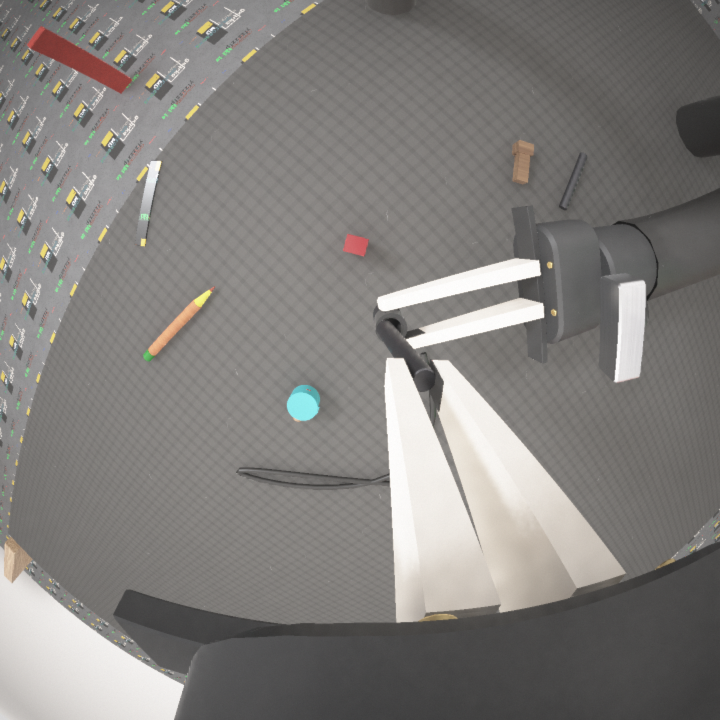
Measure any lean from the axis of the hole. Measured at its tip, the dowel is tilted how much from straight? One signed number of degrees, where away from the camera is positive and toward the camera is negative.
-3°
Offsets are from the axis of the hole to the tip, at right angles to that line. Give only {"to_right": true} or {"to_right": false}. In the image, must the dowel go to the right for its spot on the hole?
{"to_right": true}
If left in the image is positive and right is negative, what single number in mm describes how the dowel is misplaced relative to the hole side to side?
+3.7 mm
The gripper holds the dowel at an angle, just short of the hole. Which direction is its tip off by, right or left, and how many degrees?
Left, 7 degrees
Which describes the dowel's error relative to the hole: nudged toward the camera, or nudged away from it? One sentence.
It's nudged toward the camera.
